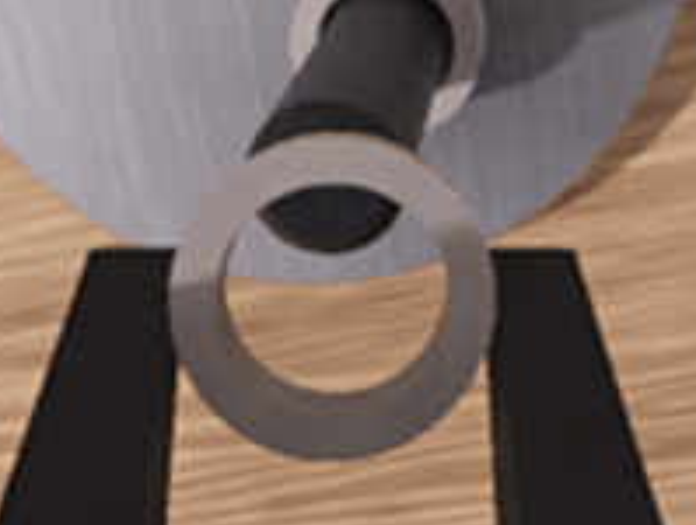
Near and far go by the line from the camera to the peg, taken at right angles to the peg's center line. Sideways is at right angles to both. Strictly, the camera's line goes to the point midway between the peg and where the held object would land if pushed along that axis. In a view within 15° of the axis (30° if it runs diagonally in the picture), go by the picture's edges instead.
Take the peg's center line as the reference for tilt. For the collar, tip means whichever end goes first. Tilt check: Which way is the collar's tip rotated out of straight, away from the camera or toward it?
The tip is rotated 16° away from the camera.

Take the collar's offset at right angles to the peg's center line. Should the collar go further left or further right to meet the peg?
left

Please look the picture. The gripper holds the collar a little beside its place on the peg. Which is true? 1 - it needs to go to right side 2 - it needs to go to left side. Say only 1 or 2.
2
